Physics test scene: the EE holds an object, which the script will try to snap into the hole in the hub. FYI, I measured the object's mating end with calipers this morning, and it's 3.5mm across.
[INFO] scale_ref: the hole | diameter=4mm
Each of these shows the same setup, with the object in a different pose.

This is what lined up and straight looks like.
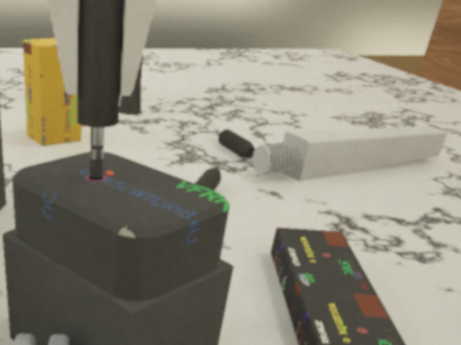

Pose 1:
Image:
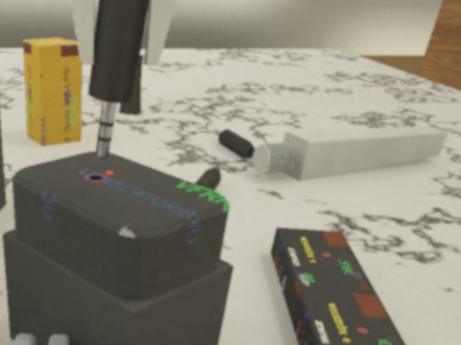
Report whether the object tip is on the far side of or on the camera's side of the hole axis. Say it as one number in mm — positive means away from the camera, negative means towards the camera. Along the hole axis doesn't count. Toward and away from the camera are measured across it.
-8.1
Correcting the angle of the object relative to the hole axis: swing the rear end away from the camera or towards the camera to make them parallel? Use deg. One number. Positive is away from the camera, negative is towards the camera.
2.0

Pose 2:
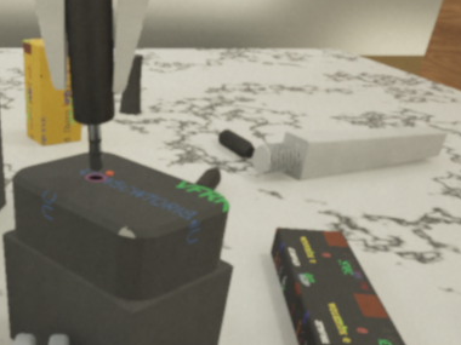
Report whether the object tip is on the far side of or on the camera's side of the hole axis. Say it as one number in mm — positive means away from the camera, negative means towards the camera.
0.1
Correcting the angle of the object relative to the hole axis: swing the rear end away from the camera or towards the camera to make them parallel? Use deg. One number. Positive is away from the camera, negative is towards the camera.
9.8
